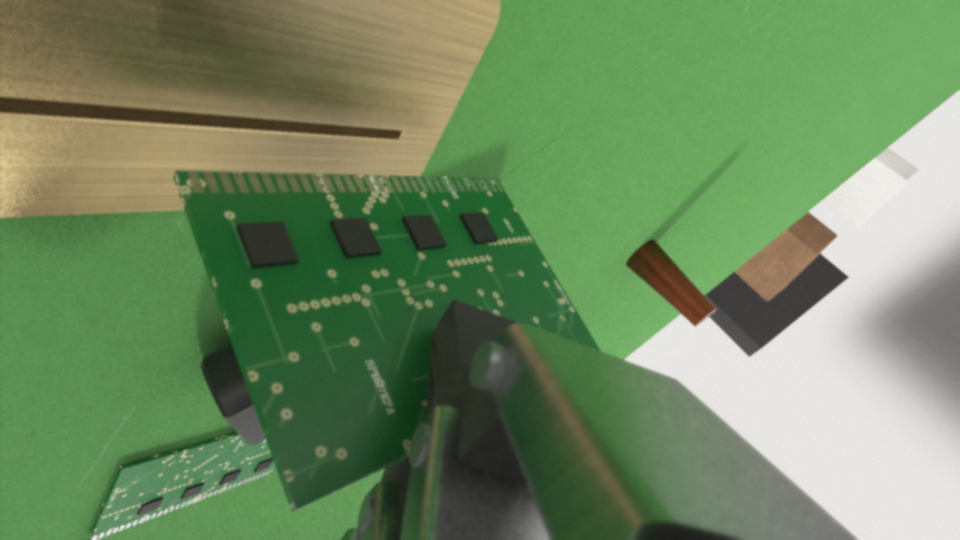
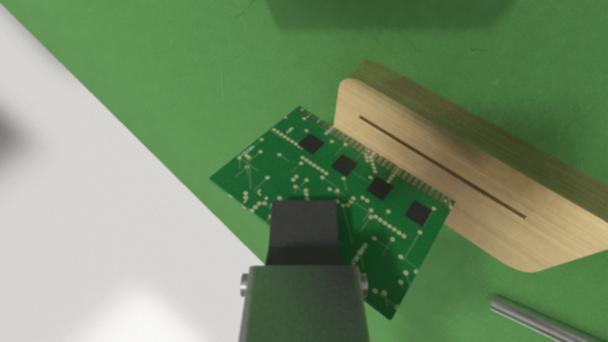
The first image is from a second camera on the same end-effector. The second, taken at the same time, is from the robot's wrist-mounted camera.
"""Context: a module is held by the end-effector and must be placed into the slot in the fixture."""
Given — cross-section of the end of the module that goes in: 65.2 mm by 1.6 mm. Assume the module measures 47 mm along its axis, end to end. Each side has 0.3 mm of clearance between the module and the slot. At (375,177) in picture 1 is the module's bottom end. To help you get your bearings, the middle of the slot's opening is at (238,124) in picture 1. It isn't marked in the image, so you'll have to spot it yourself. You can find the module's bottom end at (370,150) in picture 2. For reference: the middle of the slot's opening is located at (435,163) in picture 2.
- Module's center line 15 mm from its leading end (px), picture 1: (409,245)

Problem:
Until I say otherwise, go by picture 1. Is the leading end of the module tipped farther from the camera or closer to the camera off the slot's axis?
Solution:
Closer

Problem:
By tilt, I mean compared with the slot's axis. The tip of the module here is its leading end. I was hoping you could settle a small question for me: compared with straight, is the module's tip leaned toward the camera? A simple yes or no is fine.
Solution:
Yes

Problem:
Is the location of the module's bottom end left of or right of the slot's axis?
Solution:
Right

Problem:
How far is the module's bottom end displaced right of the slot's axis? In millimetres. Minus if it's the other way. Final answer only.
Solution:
+13.3
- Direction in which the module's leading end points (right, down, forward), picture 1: [-0.46, -0.84, 0.30]

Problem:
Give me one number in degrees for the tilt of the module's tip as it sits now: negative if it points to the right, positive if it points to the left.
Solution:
-9°

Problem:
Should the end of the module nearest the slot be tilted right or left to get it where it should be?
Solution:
left
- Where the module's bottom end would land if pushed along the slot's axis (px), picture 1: (346,139)

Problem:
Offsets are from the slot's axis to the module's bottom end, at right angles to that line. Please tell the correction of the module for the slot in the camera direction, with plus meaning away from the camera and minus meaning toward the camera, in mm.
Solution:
-15.5 mm

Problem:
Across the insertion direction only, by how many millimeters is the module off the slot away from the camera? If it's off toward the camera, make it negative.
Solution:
+15.5 mm
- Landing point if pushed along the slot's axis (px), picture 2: (387,131)
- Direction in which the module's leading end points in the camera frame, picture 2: [0.60, -0.59, 0.54]
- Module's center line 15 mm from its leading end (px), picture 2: (349,175)
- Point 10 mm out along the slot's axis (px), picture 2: (421,182)
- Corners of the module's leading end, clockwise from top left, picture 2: (302,106), (452,198), (450,201), (301,109)
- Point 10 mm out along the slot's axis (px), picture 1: (264,163)

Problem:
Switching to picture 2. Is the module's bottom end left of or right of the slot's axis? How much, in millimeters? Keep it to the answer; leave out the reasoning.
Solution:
20.5 mm left

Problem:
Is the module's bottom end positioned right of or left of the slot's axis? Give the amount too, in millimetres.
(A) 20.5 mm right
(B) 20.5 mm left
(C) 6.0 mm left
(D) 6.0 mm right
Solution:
B
